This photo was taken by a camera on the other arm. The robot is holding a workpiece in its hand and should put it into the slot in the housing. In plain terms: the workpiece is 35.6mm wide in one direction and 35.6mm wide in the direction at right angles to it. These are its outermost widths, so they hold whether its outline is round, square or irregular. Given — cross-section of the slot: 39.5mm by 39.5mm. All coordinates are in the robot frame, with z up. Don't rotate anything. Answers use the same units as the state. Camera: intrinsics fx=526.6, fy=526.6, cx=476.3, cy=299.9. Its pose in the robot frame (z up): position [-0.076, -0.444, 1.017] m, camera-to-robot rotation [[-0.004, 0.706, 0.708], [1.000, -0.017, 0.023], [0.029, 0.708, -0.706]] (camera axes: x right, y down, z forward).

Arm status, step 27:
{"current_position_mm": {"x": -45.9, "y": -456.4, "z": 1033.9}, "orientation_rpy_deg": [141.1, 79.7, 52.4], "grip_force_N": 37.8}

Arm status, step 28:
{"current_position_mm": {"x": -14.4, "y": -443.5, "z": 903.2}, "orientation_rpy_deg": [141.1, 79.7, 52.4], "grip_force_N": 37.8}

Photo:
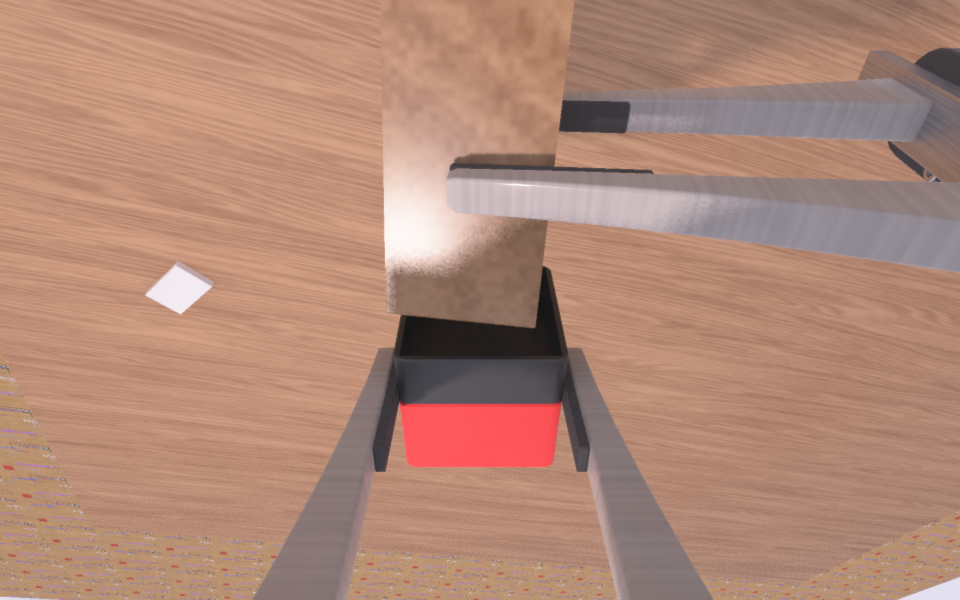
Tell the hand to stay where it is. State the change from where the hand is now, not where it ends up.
{"x": 0.0, "y": 0.0, "z": 0.0}
